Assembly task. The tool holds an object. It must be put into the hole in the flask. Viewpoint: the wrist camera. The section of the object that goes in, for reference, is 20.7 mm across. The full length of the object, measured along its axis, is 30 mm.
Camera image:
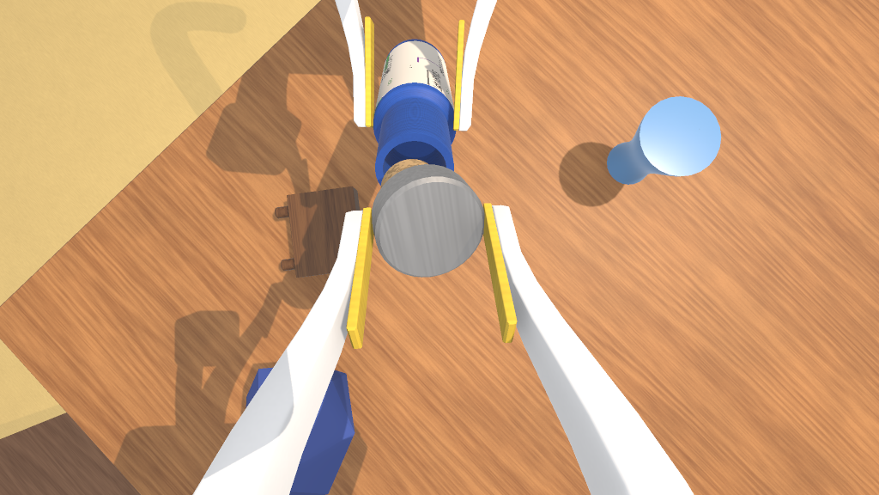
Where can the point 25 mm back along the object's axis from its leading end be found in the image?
(428, 223)
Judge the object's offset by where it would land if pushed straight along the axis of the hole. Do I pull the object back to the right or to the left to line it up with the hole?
right
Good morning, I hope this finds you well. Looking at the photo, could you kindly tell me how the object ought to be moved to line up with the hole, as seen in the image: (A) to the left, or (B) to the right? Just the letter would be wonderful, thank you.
B
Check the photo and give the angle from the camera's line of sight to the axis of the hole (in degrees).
30°
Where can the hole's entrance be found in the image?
(414, 170)
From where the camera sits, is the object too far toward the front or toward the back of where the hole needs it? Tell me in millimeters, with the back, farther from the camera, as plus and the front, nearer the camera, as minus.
+1 mm
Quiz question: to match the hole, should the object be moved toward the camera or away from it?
Toward it
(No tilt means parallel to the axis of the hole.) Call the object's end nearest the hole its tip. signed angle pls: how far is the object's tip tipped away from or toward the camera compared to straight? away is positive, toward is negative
+11°
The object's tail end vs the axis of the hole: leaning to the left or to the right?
right
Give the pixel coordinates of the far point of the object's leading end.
(411, 215)
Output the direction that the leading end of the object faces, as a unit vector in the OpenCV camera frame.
[-0.23, -0.50, 0.84]
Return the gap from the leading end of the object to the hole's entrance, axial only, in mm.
9 mm
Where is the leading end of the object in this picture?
(410, 188)
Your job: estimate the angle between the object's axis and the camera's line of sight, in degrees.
24°
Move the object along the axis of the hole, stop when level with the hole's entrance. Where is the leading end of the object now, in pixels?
(410, 174)
